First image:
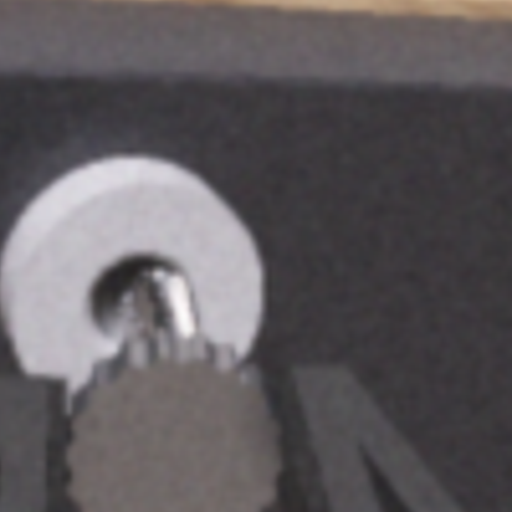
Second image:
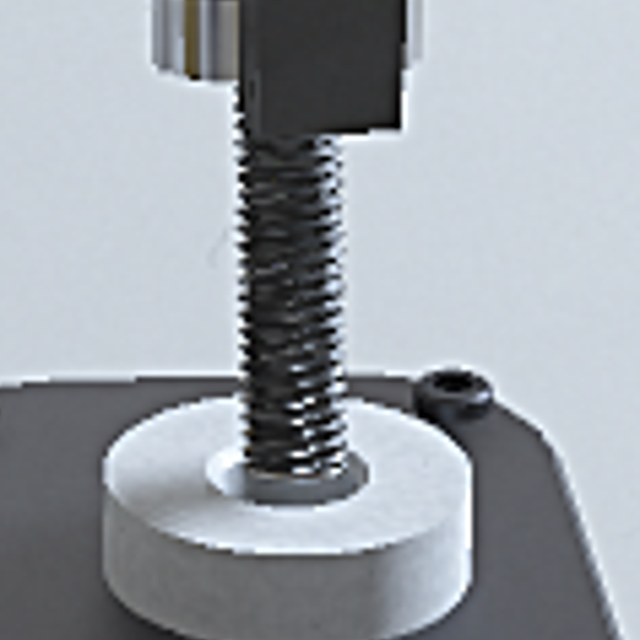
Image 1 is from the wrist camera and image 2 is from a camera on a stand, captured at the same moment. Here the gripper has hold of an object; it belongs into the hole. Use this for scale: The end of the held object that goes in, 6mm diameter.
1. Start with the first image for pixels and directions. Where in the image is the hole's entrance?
[139, 304]
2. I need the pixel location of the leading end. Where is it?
[158, 305]
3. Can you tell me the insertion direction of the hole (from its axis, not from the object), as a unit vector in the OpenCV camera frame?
[-0.33, -0.17, 0.93]
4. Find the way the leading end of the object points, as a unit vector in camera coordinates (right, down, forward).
[-0.11, -0.17, 0.98]
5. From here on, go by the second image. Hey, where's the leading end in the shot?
[294, 470]
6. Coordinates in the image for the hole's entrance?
[288, 472]
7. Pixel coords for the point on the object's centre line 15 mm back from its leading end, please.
[289, 203]
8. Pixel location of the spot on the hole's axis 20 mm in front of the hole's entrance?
[296, 139]
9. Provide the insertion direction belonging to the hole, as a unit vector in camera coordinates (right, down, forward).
[0.02, 0.91, 0.42]
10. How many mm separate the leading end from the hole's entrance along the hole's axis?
0.7 mm
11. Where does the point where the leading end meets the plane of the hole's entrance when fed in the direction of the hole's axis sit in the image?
[294, 482]
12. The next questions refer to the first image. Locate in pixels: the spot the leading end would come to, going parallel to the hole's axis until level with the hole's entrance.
[156, 302]
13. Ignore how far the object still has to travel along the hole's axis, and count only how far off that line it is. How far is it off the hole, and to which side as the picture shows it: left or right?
1.3 mm to the right
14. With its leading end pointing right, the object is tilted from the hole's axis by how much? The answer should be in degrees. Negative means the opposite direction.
+13
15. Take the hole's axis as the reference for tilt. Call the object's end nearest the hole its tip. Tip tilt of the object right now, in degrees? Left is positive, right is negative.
-13°
